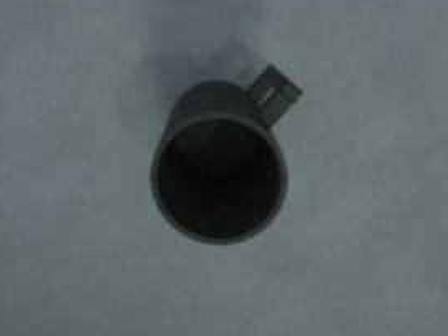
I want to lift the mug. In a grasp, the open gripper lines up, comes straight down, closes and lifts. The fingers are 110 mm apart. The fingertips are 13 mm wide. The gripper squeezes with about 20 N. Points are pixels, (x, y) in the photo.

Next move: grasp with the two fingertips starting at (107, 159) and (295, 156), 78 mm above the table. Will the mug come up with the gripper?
Yes.
